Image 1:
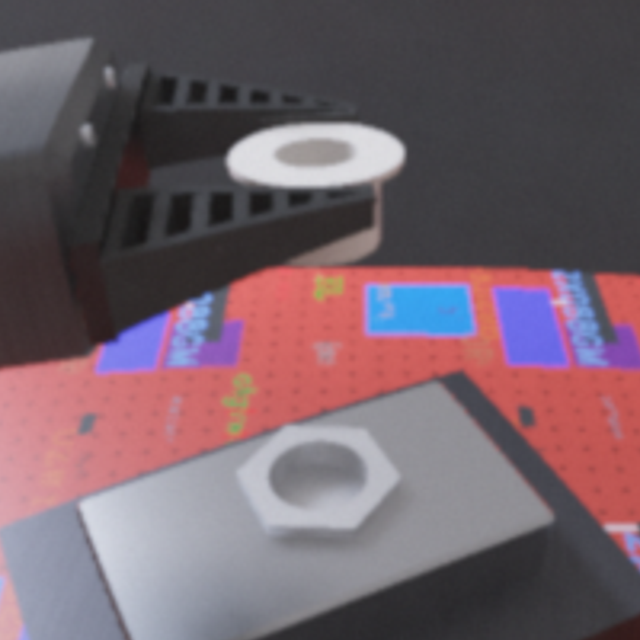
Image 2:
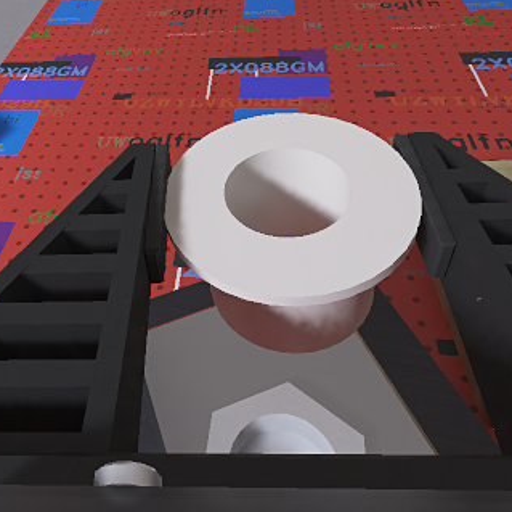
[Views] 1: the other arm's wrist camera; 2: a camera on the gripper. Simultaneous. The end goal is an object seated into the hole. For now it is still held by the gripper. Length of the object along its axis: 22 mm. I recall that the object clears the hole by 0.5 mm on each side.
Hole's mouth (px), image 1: (318, 474)
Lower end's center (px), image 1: (318, 238)
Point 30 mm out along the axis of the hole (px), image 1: (314, 395)
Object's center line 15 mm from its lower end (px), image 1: (316, 181)
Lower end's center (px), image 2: (289, 277)
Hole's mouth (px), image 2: (283, 471)
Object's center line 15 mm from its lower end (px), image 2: (287, 221)
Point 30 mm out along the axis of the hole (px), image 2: (284, 419)
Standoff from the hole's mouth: 79.5 mm
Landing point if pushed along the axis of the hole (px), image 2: (284, 460)
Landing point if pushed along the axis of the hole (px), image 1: (327, 474)

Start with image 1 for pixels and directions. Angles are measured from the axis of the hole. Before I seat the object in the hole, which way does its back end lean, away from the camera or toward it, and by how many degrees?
Away from the camera, by 2 degrees.

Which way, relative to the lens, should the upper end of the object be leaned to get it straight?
Toward the lens

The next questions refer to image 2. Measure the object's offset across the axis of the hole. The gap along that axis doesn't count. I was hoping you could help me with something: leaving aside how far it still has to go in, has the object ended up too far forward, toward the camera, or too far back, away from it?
back

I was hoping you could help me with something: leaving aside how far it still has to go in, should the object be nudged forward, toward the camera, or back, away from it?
forward
